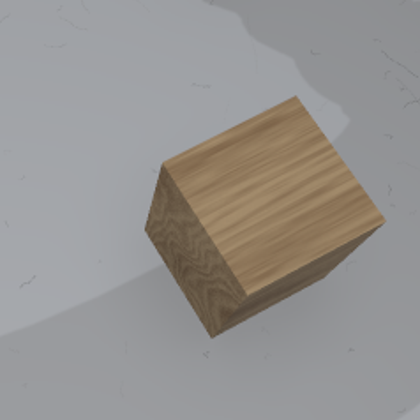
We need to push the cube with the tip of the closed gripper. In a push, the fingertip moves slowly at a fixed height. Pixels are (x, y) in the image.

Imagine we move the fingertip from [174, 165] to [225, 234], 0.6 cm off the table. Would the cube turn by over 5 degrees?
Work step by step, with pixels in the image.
In the image, it goes mostly down.
The center of mass is at [250, 226]. Projected to the push's height, it's at [236, 248].
The push's line passes through the center of mass.
Pushing down, through the center of mass, slides it with almost no turn.
Answer: No
